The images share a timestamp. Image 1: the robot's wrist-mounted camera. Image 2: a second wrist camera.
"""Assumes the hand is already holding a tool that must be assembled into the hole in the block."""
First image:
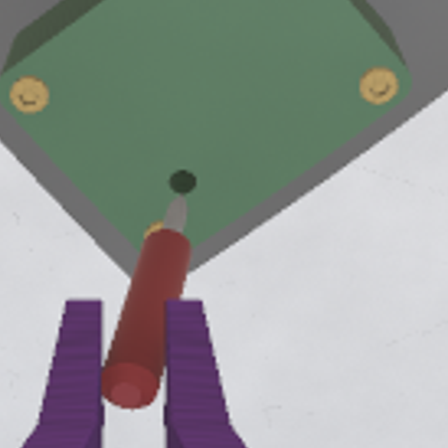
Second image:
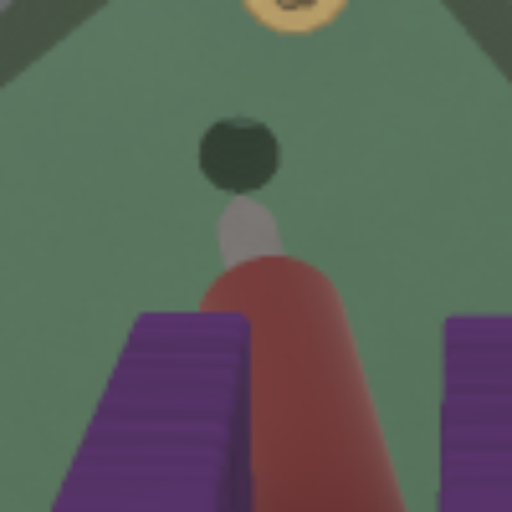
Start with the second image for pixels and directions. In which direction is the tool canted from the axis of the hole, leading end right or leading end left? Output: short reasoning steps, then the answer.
Leading end at [239, 198]
30 mm back along its center line: [290, 403]
If it were straight, that would be at [224, 402]
The difference has a component of 66.1 px right
At about 20.22 px/mm, that's 66.1 / 20.22 = 3.3 mm
Its tail end leans asin(3.3 / 30) = 6° that way, so its leading end points left
=> left
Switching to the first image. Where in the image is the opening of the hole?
[182, 182]
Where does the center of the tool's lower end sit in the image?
[181, 195]
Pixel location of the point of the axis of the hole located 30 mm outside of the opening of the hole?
[181, 266]
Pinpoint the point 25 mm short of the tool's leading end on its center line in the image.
[162, 266]
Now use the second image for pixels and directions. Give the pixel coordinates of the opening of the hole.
[239, 155]
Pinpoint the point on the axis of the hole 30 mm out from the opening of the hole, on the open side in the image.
[225, 344]
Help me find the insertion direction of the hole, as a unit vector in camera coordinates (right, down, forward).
[-0.04, -0.36, 0.93]
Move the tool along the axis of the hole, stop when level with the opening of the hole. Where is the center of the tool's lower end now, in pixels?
[241, 163]
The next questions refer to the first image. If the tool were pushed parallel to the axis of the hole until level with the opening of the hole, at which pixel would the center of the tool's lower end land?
[181, 179]
